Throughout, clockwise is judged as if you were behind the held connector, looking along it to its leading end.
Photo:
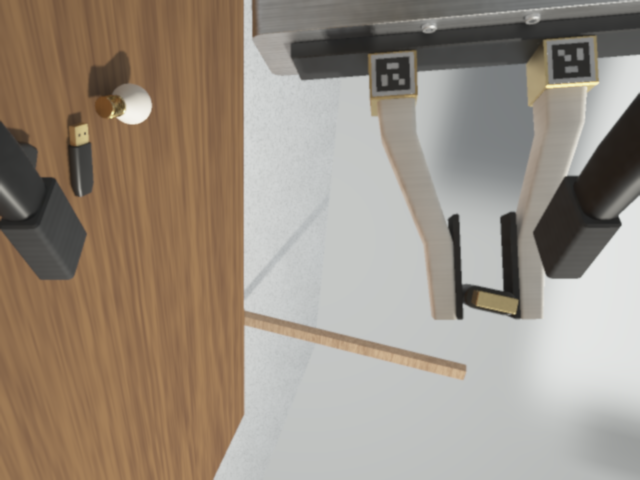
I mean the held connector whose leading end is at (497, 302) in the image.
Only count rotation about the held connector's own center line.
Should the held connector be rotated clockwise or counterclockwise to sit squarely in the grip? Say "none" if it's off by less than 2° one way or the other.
Clockwise
